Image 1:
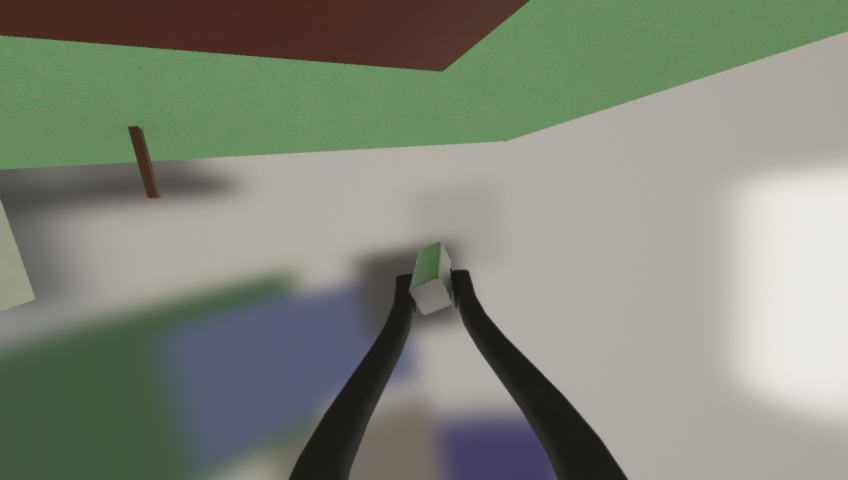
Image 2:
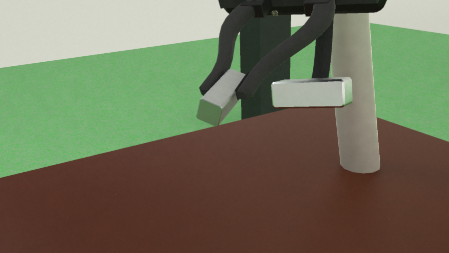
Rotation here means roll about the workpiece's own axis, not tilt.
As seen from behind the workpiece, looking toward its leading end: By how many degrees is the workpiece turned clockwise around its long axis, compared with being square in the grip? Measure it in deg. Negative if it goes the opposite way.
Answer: -22.5
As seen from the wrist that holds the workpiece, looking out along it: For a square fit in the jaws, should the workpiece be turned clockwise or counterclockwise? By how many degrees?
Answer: Clockwise, 22.5°
